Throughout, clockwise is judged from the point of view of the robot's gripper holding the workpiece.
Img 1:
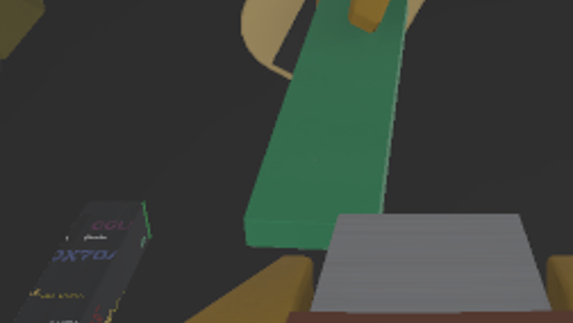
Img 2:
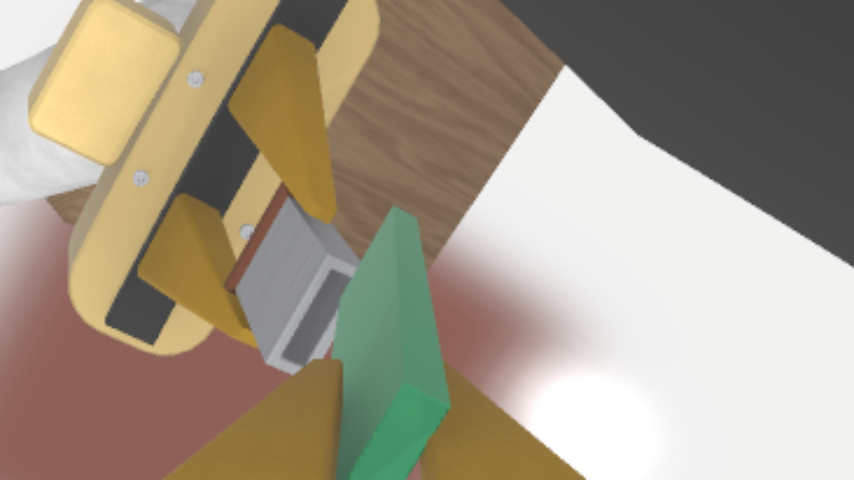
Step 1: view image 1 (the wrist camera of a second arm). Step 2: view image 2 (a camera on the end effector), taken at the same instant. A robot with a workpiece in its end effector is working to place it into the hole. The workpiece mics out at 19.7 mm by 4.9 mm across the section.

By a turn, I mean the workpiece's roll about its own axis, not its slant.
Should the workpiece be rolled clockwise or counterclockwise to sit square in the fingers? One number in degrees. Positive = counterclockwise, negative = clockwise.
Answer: 28
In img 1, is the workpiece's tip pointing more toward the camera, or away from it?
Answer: Toward
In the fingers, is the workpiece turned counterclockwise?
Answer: No
